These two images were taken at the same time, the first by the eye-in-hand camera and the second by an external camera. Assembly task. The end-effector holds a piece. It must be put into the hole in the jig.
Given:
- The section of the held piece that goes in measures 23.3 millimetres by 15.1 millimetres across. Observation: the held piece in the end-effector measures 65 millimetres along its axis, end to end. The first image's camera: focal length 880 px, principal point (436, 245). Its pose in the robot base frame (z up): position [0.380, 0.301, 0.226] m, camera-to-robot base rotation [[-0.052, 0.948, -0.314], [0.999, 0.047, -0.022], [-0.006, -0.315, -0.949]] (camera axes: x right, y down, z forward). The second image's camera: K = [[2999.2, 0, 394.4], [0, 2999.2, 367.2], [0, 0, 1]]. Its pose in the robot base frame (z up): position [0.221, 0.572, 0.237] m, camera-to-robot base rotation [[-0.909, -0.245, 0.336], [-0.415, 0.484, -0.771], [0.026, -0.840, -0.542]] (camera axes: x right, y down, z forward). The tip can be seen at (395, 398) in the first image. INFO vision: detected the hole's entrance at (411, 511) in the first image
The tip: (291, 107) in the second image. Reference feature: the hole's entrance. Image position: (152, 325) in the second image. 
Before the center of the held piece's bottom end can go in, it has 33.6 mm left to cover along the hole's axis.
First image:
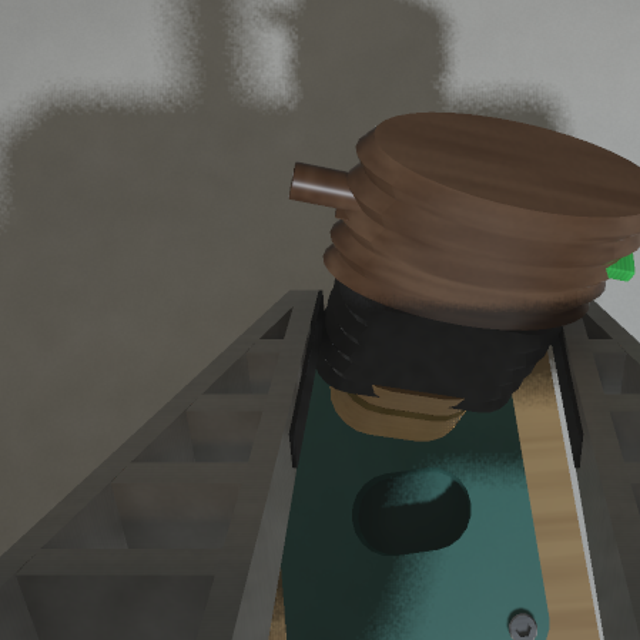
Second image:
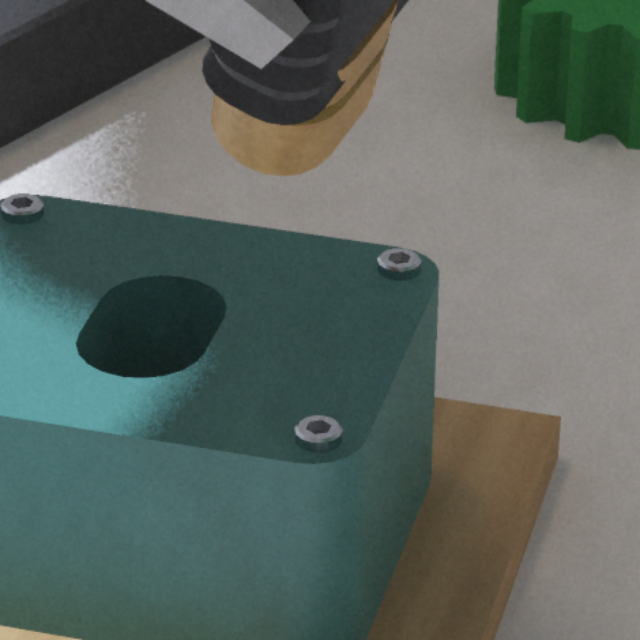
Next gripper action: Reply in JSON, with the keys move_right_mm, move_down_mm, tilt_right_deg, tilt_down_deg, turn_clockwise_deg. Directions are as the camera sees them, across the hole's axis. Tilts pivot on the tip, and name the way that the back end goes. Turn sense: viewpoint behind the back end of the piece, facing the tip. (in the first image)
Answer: {"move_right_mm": 1.9, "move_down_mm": 17.8, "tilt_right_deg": -16, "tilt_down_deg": 16, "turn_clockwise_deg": -12}
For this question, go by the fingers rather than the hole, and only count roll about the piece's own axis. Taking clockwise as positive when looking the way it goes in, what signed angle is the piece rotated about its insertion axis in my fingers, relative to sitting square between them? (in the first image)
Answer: 2°
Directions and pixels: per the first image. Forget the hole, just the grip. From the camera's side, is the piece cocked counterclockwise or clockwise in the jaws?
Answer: clockwise
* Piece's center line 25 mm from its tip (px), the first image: (432, 330)
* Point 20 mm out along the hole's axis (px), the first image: (408, 508)
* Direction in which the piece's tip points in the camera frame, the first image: [-0.26, 0.55, 0.79]
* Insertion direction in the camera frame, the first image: [0.01, 0.31, 0.95]
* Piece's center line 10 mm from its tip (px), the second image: (305, 50)
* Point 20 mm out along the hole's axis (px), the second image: (149, 185)
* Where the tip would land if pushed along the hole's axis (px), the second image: (289, 349)
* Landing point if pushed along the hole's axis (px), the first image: (403, 422)
